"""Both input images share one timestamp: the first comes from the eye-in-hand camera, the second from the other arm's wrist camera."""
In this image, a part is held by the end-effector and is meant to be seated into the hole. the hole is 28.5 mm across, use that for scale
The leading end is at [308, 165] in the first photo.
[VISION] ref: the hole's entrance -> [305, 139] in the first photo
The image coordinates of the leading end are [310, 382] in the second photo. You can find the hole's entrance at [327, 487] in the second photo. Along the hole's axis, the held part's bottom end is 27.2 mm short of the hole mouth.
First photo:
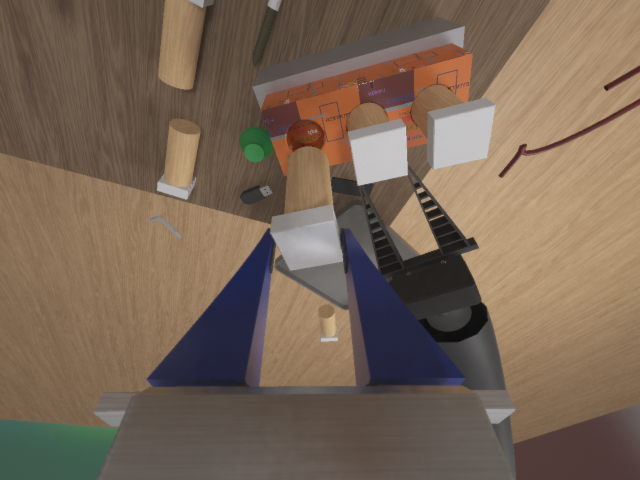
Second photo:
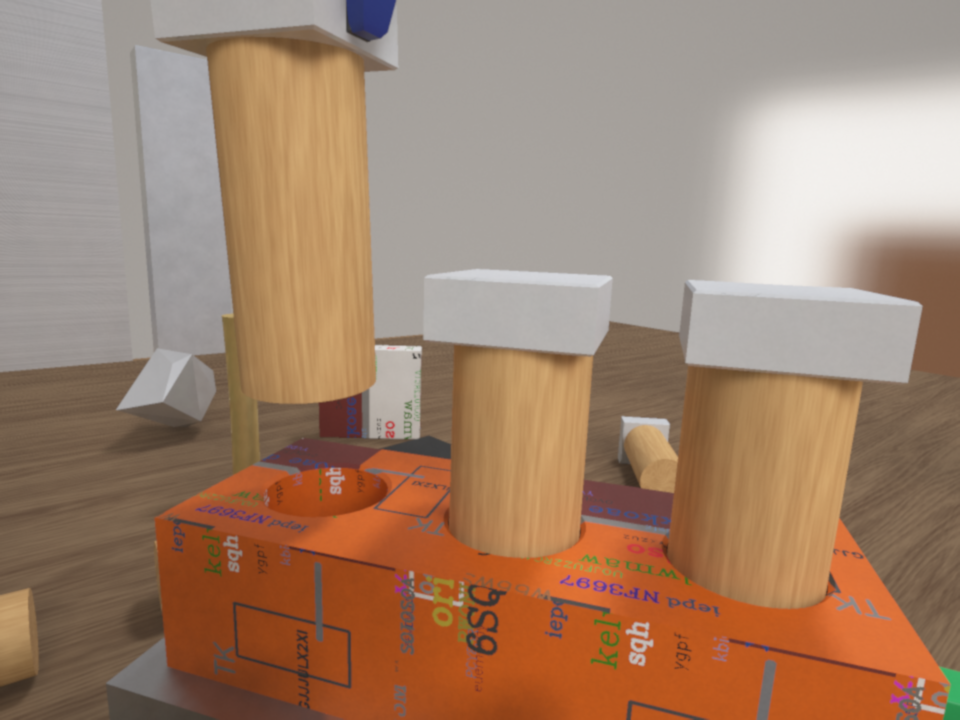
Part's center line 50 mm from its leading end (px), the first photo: [309, 213]
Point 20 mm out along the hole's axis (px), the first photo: [305, 151]
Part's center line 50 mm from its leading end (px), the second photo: [293, 135]
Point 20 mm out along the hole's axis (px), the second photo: [325, 405]
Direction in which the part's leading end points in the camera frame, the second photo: [-0.01, 0.96, 0.26]
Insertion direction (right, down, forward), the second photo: [-0.04, 0.98, 0.20]
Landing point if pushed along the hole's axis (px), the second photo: [313, 498]
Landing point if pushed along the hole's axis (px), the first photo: [308, 147]

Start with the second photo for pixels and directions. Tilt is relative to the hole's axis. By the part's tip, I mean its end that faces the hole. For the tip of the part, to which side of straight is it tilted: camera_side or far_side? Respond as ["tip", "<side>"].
["tip", "far_side"]

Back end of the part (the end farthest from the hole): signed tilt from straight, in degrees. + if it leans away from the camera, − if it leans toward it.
-3°

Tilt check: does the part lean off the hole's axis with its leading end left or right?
Right

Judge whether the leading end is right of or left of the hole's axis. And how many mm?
Left, 3 mm

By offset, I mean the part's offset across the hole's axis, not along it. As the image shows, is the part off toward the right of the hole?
No

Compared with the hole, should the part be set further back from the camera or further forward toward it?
Further back

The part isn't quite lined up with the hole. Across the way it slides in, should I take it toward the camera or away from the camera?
away
